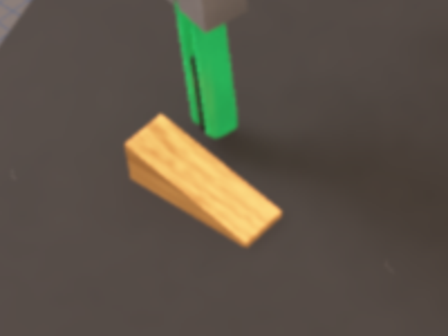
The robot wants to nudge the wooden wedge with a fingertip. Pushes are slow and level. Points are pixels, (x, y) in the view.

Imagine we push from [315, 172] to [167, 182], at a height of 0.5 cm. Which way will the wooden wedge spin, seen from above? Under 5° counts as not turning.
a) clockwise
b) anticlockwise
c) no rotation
a
